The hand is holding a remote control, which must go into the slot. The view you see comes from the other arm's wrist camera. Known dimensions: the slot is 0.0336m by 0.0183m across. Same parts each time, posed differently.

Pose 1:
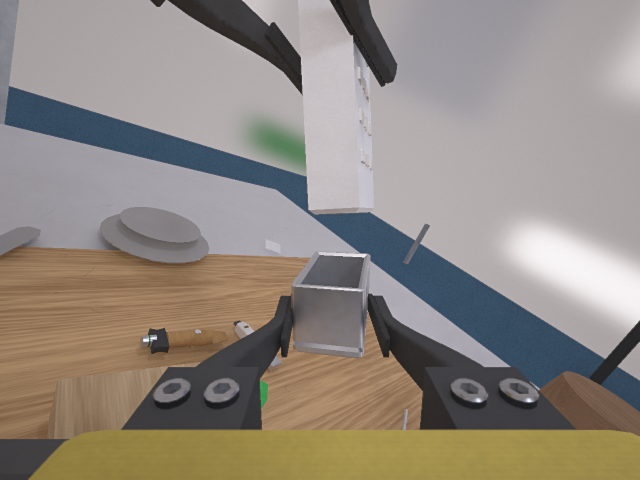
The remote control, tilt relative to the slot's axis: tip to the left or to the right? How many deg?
3 degrees right

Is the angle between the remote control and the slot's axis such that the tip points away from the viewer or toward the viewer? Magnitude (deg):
10 degrees toward

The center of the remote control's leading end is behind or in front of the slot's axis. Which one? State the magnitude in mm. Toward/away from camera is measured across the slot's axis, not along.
0.8 mm behind

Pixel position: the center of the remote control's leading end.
(345, 213)

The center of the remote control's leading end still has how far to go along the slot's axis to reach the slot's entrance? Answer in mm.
19.3 mm

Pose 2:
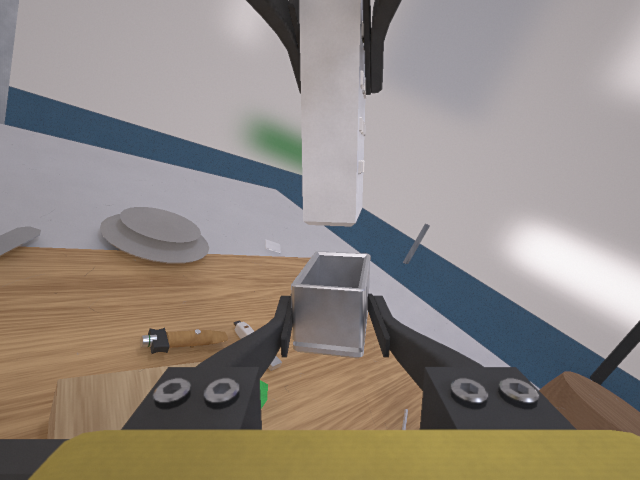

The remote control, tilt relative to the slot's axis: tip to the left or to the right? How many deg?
0 degrees

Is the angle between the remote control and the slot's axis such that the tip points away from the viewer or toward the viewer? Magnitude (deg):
0 degrees

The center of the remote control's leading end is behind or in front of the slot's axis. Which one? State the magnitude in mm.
0.0 mm

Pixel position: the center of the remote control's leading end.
(336, 217)

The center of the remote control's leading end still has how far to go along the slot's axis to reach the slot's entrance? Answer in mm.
17.9 mm

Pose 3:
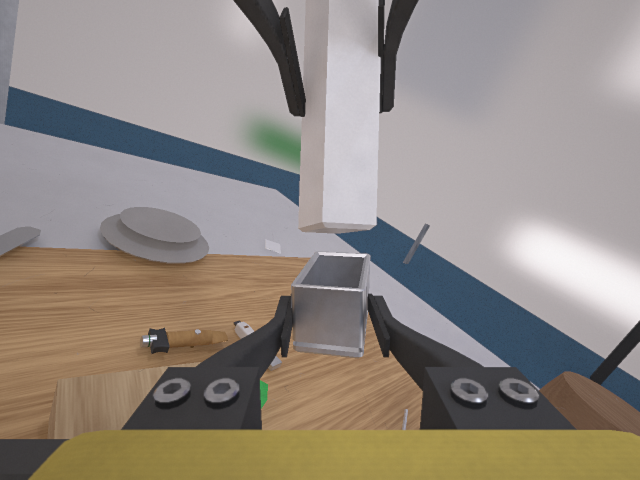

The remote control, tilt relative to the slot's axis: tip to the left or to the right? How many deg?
1 degree left

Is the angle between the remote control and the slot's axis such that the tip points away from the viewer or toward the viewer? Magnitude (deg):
16 degrees toward

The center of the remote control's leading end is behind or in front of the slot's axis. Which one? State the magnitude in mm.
8.7 mm in front

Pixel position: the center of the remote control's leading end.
(332, 231)

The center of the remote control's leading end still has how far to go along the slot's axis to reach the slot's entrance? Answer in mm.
15.1 mm

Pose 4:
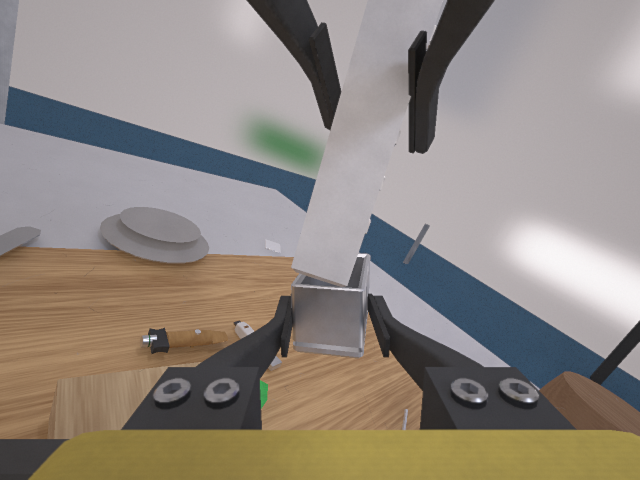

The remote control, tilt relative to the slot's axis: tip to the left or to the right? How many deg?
17 degrees left

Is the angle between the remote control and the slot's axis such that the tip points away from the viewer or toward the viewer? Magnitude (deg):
1 degree toward

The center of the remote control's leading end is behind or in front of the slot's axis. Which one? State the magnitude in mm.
13.2 mm in front

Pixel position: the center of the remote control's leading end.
(324, 265)

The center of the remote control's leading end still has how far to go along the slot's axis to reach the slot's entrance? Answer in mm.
5.1 mm
